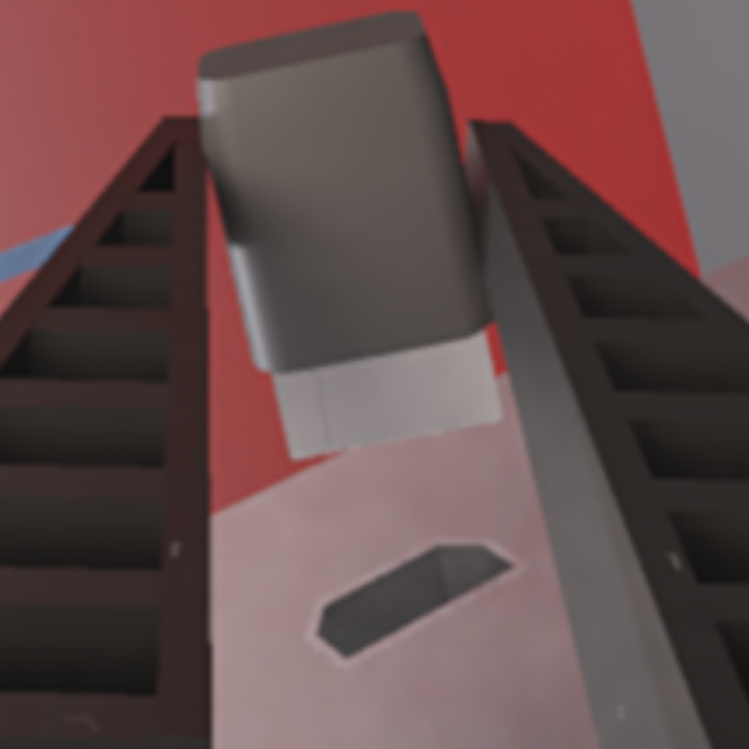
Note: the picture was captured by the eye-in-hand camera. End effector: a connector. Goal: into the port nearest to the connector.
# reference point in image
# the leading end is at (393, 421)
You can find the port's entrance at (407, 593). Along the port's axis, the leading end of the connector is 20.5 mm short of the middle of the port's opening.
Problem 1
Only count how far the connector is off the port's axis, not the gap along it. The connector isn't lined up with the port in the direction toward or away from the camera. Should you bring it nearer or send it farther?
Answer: Farther
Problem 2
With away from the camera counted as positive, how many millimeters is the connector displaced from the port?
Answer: -4 mm
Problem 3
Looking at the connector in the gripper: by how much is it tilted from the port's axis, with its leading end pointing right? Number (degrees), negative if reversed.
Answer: 0.9
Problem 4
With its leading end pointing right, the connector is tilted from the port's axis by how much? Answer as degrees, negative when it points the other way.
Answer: 0.9
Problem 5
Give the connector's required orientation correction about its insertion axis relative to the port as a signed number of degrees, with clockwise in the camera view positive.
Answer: -29.9°
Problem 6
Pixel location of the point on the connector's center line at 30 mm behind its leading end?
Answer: (326, 120)
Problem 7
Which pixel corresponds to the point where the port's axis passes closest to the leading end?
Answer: (367, 403)
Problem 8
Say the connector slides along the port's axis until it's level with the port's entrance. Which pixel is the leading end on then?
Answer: (433, 615)
